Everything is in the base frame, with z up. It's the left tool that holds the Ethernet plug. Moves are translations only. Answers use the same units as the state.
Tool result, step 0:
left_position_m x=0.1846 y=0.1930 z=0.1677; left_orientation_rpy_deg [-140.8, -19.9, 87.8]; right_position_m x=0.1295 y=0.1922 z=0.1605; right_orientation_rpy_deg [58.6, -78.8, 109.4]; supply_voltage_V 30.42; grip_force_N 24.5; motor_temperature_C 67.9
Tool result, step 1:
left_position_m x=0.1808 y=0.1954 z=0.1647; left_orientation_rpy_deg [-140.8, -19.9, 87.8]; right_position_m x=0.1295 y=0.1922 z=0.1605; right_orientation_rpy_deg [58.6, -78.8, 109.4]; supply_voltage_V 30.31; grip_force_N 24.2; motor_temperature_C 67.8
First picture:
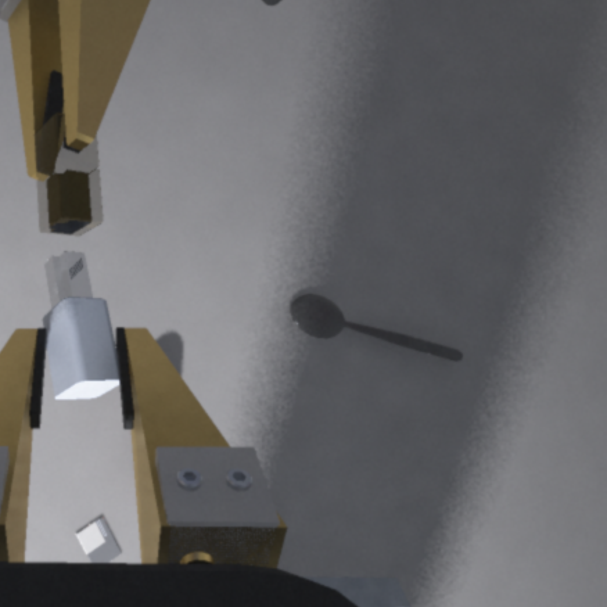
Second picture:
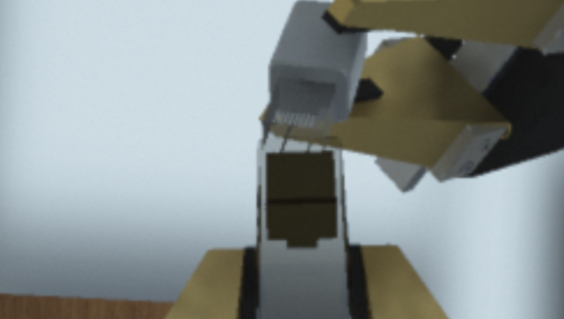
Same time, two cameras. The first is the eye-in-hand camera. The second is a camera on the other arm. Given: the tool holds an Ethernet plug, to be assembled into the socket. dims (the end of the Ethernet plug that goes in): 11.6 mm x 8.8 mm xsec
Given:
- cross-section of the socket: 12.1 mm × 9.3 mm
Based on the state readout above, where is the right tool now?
x=0.1295 y=0.1922 z=0.1605

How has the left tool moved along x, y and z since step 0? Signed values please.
x=-0.0038 y=0.0024 z=-0.0030
